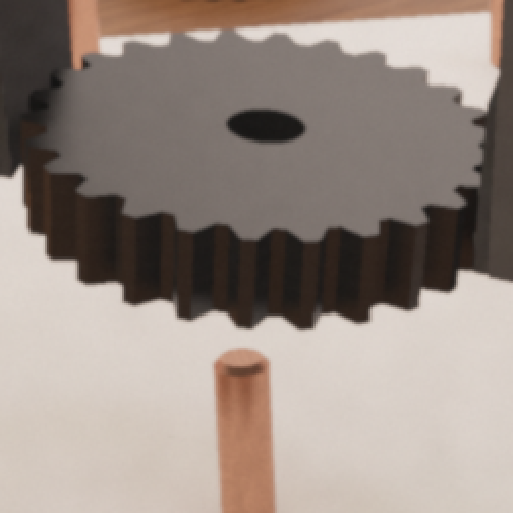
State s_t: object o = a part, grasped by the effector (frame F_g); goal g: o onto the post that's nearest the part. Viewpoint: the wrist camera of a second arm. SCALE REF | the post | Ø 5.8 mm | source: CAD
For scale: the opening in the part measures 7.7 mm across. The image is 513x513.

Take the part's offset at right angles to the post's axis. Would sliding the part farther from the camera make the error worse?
Yes

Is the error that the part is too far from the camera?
Yes

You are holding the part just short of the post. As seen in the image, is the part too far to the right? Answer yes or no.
Yes

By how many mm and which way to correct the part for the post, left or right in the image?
2.7 mm left

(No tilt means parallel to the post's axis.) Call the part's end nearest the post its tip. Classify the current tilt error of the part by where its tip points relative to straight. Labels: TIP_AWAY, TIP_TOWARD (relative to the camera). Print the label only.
TIP_AWAY

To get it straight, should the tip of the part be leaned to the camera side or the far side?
Lean it 7° to the camera side.

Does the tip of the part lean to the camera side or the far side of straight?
It leans to the far side, by 7°.

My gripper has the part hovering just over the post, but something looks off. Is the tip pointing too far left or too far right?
Too far left.

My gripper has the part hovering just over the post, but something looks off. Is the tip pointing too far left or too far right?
Too far left.

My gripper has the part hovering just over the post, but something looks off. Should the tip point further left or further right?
Further right.
